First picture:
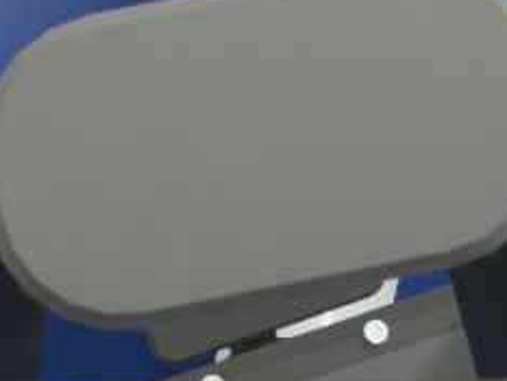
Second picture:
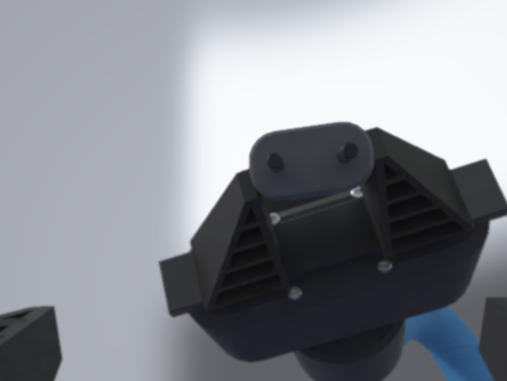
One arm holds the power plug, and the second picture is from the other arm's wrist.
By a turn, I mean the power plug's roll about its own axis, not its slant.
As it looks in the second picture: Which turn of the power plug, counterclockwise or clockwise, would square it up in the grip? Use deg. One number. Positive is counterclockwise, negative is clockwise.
10.1

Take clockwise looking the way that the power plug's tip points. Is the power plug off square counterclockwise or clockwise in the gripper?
Counterclockwise

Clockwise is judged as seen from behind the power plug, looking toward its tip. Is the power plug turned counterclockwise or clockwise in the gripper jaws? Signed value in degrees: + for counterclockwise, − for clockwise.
10.1

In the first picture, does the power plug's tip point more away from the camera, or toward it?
Away

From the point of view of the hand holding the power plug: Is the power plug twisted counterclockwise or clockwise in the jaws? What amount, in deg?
10.1° counterclockwise
